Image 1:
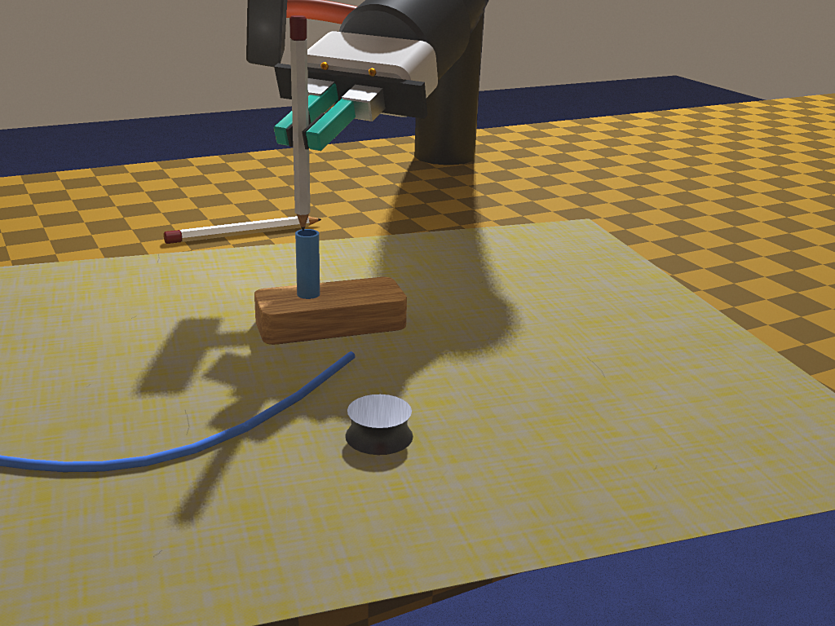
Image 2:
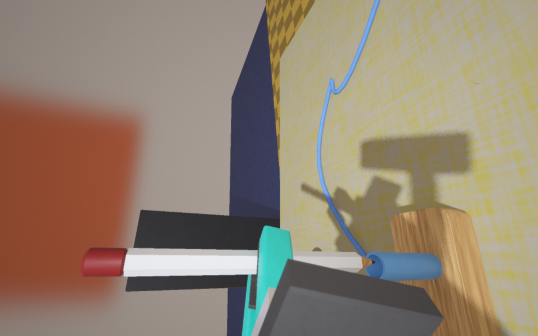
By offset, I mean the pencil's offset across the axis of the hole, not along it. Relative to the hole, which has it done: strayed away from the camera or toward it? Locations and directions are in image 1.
away
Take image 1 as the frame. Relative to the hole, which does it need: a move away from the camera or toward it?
toward
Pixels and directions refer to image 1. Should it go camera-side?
Yes.
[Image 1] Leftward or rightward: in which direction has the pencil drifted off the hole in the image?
Leftward
